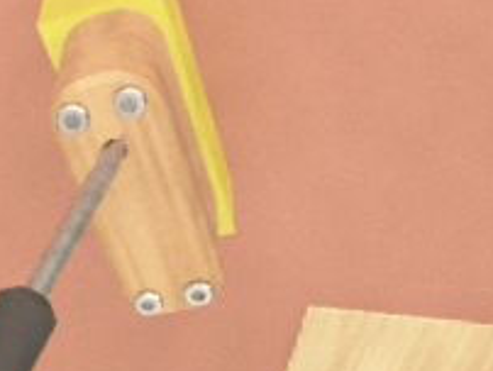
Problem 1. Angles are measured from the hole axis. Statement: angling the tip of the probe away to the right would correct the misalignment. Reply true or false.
false

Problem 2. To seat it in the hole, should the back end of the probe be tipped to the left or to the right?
right

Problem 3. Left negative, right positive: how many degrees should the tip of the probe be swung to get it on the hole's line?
-21°

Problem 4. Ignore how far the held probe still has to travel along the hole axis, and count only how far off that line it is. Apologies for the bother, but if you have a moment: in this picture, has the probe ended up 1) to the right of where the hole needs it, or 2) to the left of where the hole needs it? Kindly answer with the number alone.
1

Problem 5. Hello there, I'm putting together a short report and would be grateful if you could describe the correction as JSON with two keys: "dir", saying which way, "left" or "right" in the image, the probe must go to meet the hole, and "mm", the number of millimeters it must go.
{"dir": "left", "mm": 1.5}

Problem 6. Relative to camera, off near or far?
Near

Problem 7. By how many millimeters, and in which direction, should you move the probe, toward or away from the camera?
5.9 mm away from the camera

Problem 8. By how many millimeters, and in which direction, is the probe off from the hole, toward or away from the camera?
5.9 mm toward the camera

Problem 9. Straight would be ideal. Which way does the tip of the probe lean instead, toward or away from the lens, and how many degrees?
Toward the lens, 22°
